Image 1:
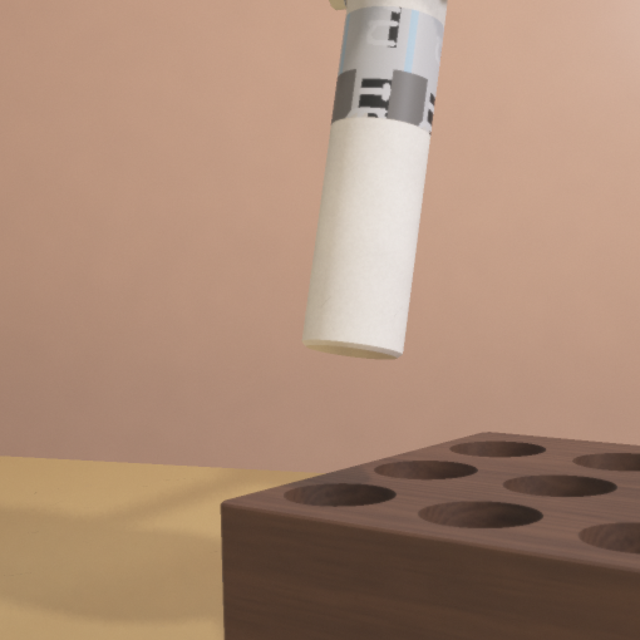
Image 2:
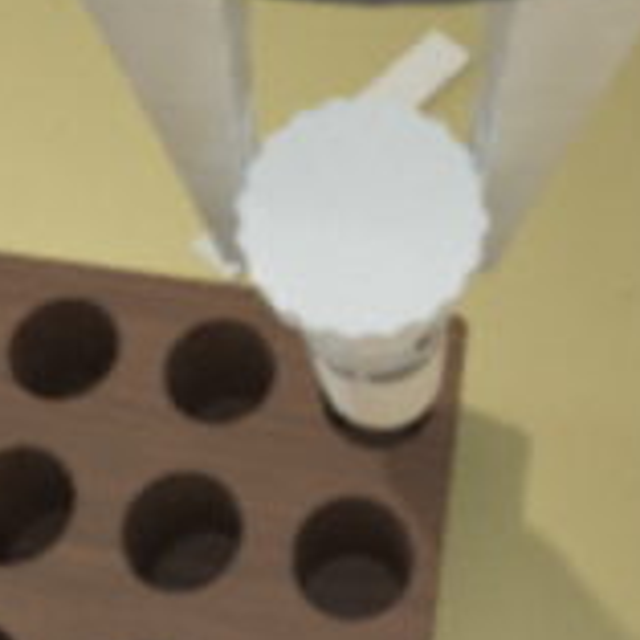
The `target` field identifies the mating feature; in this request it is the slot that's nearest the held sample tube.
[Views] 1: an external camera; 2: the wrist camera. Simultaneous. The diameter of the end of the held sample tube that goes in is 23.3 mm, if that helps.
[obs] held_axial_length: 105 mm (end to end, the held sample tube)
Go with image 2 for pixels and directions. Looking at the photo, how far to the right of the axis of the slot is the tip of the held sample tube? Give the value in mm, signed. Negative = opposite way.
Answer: 0.6

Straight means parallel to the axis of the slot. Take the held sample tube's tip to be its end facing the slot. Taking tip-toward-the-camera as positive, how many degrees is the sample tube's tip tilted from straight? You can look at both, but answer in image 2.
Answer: -13.8 degrees

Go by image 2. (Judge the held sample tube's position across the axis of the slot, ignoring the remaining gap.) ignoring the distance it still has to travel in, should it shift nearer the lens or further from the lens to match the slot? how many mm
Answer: further from the lens, 7.5 mm

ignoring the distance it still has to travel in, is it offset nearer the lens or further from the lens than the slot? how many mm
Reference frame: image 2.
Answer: nearer the lens, 7.5 mm

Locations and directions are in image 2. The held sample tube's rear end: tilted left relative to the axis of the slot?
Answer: Yes

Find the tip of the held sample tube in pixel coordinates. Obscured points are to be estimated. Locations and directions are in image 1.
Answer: [351, 352]

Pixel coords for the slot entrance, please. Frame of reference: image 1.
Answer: [339, 494]

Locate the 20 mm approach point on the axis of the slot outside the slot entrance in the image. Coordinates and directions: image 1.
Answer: [338, 407]

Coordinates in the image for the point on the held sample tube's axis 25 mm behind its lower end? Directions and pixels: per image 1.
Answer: [365, 246]

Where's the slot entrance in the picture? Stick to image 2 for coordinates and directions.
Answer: [378, 393]

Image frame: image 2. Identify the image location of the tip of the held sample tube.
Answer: [382, 367]

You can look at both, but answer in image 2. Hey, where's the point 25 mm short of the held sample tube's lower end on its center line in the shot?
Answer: [378, 343]

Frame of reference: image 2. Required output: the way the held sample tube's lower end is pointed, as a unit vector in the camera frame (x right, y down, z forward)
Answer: [0.03, 0.34, 0.94]

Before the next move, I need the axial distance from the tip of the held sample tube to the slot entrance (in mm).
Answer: 31.7

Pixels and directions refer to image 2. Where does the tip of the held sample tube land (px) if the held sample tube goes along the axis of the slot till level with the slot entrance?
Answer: [379, 426]

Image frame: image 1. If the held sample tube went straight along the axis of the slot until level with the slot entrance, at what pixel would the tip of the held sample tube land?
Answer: [354, 488]

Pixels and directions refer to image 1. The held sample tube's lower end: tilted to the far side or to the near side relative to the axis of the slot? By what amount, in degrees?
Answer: 11.0 degrees to the near side

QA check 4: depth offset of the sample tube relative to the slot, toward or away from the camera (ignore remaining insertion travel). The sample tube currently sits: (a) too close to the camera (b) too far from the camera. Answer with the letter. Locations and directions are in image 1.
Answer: b
